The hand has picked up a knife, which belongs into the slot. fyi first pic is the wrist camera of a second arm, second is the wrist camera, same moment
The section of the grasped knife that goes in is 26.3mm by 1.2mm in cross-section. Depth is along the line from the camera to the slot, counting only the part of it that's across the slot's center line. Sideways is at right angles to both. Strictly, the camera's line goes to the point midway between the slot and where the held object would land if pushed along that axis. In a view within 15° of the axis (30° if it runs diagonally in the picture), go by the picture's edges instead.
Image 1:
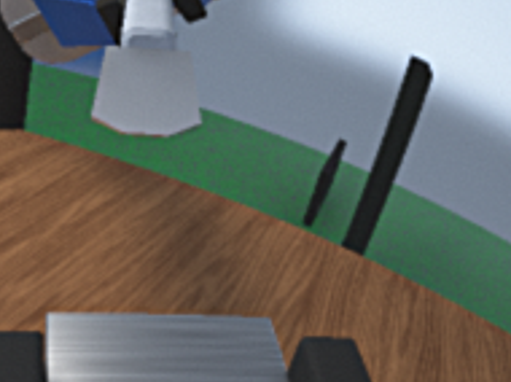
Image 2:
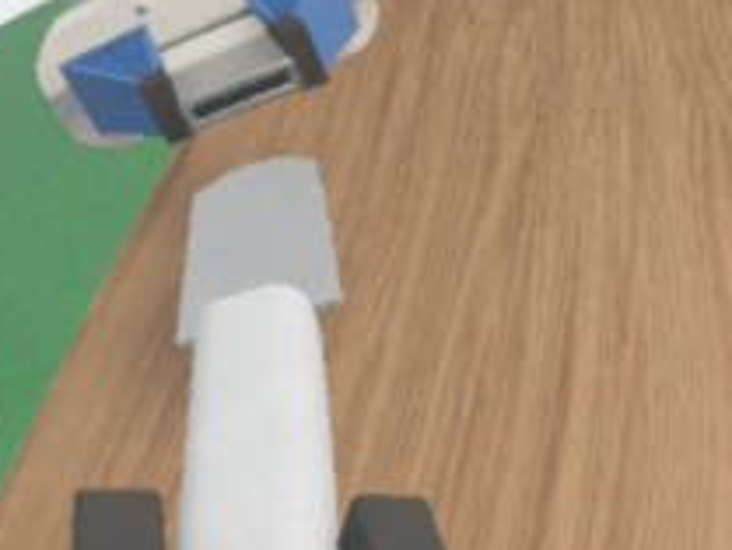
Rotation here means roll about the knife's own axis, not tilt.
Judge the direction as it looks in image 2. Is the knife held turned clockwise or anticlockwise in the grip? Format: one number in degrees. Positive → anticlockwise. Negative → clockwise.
27
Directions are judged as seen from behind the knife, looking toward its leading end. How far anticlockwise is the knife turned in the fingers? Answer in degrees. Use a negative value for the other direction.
27
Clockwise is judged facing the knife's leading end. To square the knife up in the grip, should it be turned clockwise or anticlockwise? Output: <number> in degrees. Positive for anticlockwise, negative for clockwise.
27
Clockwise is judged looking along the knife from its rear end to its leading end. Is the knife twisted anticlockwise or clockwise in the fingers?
Anticlockwise
